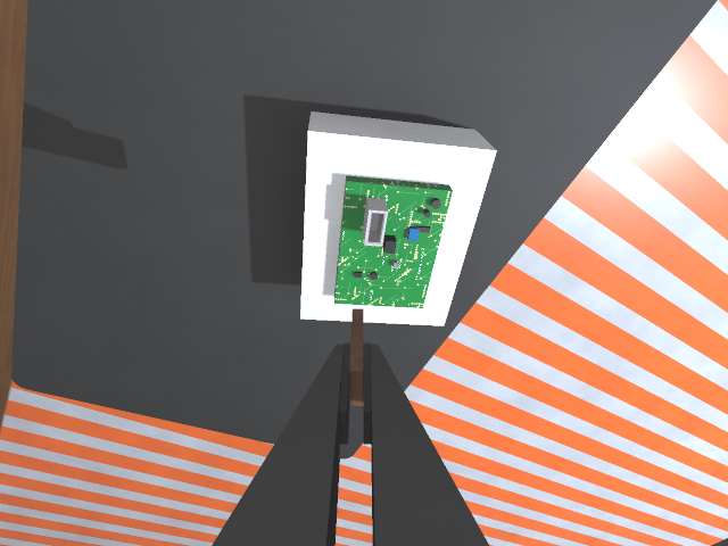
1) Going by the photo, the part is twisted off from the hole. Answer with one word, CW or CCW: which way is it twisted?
CCW
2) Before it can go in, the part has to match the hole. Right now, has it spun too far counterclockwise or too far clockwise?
counterclockwise
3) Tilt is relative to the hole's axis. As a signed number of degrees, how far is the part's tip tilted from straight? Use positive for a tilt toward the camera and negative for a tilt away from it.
-7.9°
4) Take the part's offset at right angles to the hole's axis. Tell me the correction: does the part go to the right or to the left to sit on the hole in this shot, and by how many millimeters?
To the right, 14.5 millimeters
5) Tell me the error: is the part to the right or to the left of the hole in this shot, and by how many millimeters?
To the left, 14.5 millimeters
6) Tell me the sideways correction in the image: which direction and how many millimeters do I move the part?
Right, 14.5 mm
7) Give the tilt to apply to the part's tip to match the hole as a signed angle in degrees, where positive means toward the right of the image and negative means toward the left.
-2.9°
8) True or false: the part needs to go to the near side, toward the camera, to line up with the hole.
True
